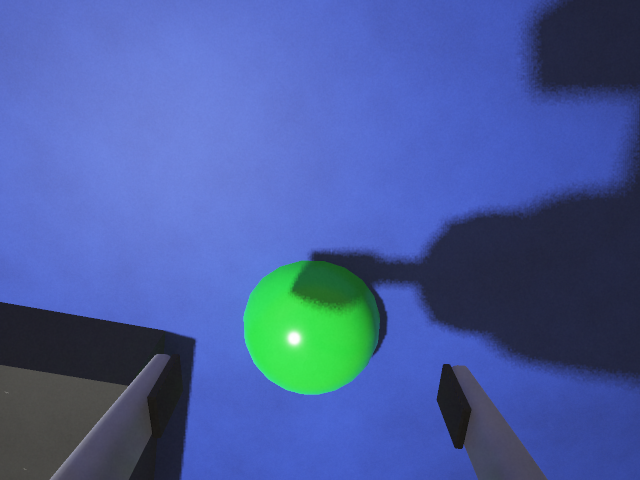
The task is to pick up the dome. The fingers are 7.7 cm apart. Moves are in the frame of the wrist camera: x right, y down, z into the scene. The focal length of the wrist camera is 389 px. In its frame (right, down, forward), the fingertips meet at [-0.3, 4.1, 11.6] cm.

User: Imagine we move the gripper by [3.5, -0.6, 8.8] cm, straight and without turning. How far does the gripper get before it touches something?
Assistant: About 6.8 cm

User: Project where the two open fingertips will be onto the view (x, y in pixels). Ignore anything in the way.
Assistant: [308, 303] and [455, 308]

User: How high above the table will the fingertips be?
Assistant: 0.6 cm
